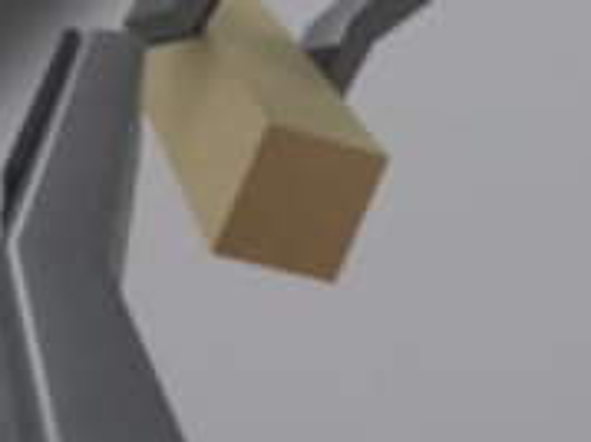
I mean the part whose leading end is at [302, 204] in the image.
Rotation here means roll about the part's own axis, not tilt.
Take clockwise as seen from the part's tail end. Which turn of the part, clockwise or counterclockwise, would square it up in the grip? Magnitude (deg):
counterclockwise, 28.7 degrees

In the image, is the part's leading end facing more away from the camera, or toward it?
toward
